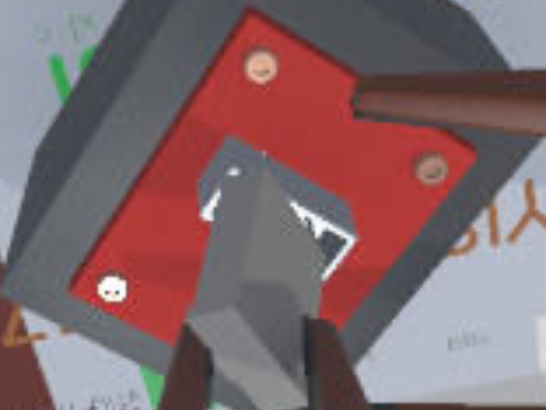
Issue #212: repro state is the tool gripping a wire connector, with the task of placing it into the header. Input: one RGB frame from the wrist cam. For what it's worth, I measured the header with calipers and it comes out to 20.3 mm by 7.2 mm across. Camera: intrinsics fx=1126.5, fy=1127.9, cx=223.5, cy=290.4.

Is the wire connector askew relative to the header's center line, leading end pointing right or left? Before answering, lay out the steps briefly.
Leading end at [276, 216]
20 mm back along its center line: [257, 323]
If it were straight, that would be at [287, 286]
The difference has a component of 36.3 px left
At about 7.62 px/mm, that's 36.3 / 7.62 = 4.8 mm
Its back end leans asin(4.8 / 20) = 14° that way, so its leading end points right
Answer: Right

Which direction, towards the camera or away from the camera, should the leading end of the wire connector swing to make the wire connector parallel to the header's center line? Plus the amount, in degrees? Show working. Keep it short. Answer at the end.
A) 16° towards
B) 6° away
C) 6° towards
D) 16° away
Leading end at [276, 216]
20 mm back along its center line: [257, 323]
If it were straight, that would be at [287, 286]
The difference has a component of 36.5 px away from the camera
At about 6.49 px/mm, that's 36.5 / 6.49 = 5.6 mm
Its back end leans asin(5.6 / 20) = 16° that way, so its leading end points towards the camera
Answer: D

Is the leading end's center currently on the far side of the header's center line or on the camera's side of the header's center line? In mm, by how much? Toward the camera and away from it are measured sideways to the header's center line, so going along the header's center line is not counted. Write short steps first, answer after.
Leading end at [276, 216], header at [279, 227]
Gap along the axis ≈ 2.9 mm
Pushed straight in, it lands at [274, 207]
Its miss has a component of 20.7 px towards the camera
Scale that way ≈ 6.03 px/mm
Offset = 20.7 / 6.03 = 3.4 mm
Answer: Camera's side, 3.4 mm

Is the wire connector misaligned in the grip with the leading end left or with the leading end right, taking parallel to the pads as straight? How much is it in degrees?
Right, 9°

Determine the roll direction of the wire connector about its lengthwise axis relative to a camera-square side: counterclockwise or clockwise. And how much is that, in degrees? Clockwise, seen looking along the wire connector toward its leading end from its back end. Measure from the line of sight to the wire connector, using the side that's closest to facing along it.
Counterclockwise, 35°

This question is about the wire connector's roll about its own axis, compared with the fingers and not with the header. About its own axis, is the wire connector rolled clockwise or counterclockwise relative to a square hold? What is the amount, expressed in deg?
Counterclockwise, 29°

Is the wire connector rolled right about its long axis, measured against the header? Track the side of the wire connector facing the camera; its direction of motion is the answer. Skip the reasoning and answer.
Yes

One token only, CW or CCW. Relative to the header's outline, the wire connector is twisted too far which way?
CW

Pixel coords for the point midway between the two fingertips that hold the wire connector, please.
[257, 331]

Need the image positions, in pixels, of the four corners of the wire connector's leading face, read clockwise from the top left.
[222, 175], [264, 162], [326, 255], [286, 265]

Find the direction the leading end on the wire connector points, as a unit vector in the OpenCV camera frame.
[0.16, -0.75, 0.64]

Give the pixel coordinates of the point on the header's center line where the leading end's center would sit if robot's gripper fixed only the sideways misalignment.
[281, 237]

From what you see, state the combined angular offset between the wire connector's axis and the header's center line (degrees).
22°

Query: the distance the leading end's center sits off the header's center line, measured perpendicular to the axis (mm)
3.4 mm
